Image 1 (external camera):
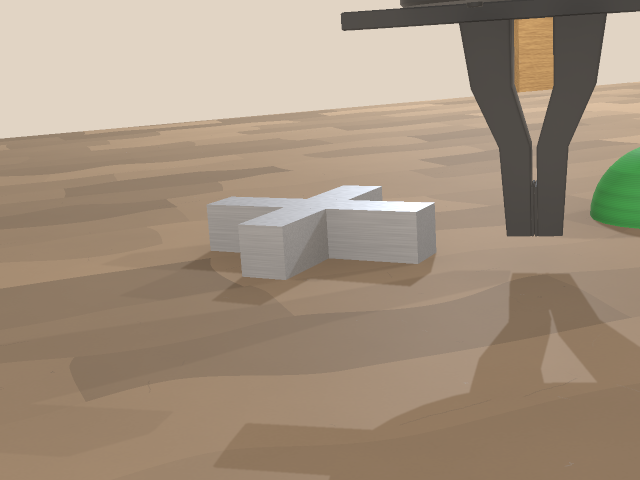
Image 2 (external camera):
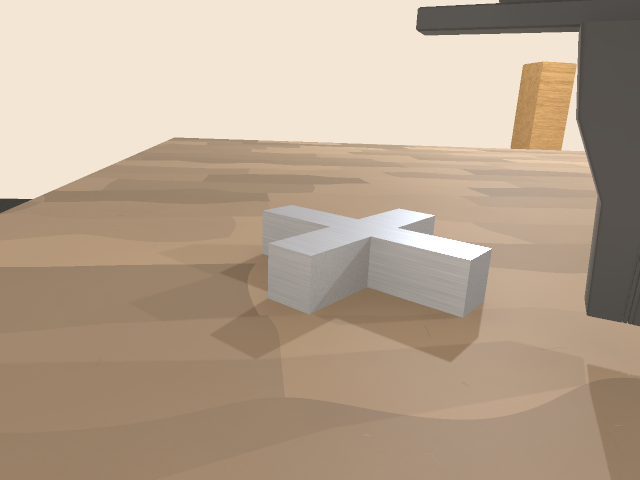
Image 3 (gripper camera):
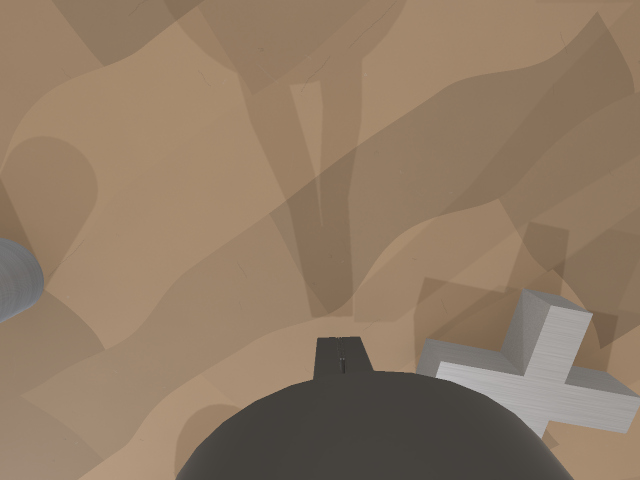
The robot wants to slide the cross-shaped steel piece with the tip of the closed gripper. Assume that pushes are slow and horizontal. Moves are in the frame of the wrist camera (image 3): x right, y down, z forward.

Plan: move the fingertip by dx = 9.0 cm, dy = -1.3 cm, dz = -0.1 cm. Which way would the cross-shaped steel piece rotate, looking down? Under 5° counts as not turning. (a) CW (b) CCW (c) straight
a
